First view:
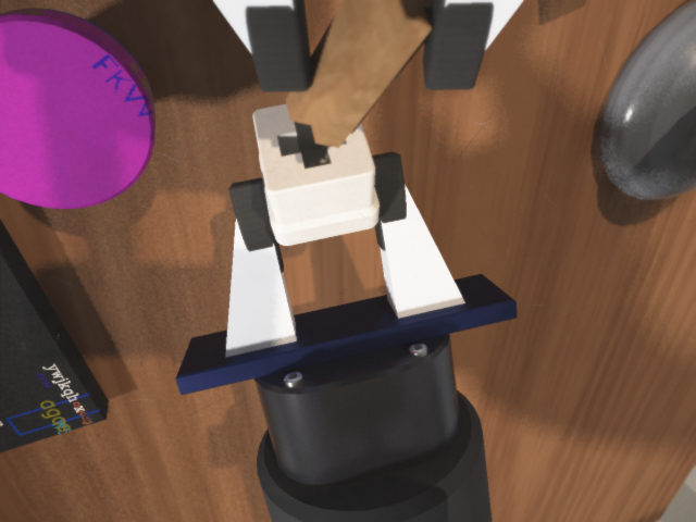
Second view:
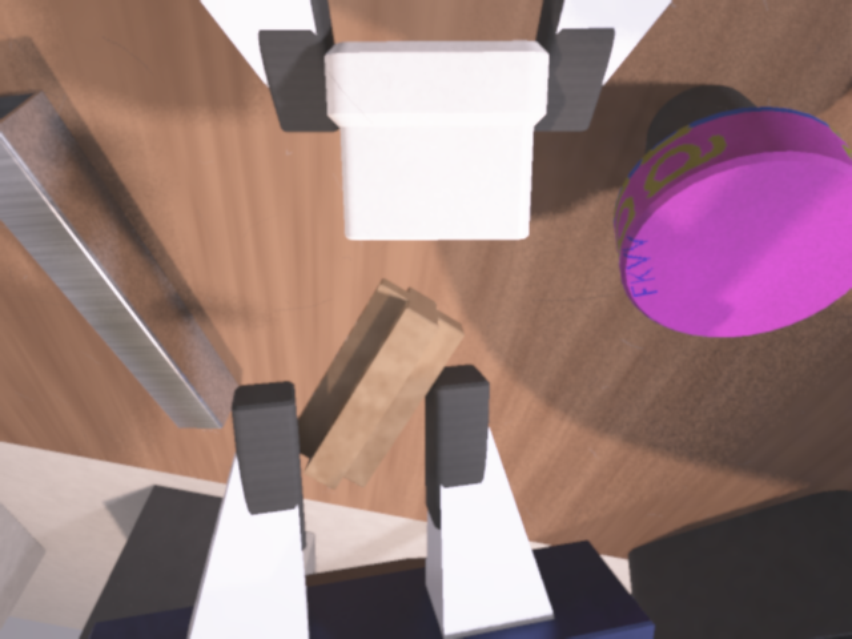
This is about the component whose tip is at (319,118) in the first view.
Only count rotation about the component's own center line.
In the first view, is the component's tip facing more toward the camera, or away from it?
away
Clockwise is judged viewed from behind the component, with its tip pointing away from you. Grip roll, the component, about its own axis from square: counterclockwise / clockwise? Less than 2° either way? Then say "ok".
counterclockwise
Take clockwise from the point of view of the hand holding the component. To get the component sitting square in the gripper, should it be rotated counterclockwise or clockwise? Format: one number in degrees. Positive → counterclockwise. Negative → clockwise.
-15
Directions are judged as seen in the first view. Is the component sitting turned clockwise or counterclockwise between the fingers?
counterclockwise
